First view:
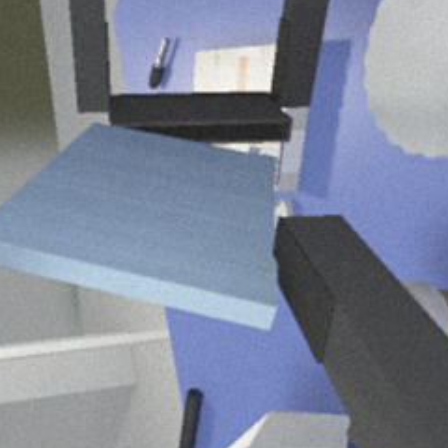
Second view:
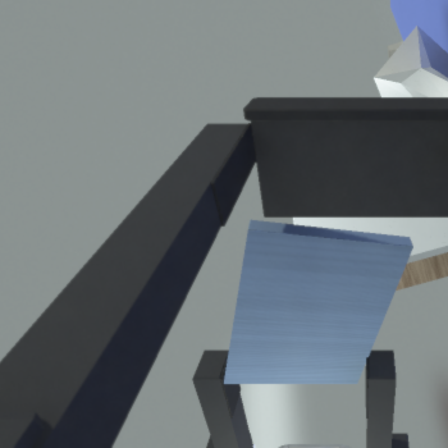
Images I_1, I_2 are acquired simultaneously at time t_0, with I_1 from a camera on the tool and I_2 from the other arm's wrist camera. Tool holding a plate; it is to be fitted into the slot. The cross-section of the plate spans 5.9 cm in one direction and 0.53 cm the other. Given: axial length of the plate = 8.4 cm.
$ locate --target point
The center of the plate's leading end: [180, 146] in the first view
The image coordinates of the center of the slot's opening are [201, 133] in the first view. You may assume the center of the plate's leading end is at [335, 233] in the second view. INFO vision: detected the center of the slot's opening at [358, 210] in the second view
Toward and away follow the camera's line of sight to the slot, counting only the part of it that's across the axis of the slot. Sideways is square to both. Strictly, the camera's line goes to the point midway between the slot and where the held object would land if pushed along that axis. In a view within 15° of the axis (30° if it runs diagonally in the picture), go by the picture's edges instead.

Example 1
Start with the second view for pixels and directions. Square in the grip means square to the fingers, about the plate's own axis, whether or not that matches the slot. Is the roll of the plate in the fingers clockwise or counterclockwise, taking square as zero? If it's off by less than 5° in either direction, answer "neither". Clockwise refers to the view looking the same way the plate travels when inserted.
clockwise

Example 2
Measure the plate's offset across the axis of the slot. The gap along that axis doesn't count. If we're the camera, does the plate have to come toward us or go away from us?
toward us

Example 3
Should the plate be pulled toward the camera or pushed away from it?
pulled

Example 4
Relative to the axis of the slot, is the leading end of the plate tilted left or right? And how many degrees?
14° right

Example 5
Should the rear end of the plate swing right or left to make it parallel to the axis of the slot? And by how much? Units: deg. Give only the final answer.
14° right

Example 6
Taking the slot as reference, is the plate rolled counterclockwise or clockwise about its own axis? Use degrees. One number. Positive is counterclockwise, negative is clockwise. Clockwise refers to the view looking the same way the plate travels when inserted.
-8
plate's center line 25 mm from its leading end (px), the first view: [167, 173]
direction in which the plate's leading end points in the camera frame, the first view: [0.23, -0.49, 0.84]
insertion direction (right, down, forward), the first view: [-0.02, -0.51, 0.86]
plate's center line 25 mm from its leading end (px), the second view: [320, 284]
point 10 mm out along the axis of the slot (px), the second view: [358, 234]
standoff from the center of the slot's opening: 11 mm
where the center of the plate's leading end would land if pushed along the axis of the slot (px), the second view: [334, 208]
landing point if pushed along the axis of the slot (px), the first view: [177, 137]
